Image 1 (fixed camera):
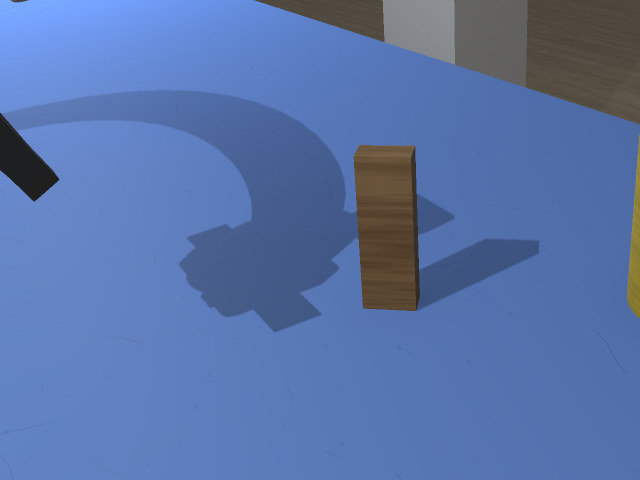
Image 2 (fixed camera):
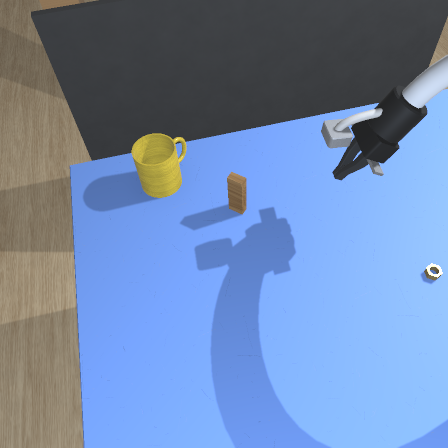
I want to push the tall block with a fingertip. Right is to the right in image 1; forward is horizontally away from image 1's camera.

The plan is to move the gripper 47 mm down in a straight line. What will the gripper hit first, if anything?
Nothing
